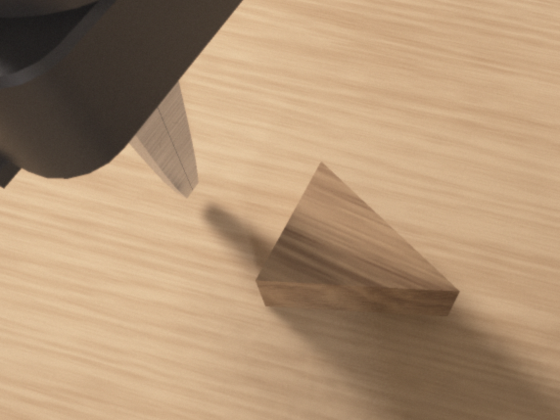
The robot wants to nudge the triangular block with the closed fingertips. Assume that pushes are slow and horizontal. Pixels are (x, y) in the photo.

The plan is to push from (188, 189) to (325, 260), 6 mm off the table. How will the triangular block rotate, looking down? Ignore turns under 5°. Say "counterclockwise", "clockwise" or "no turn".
no turn
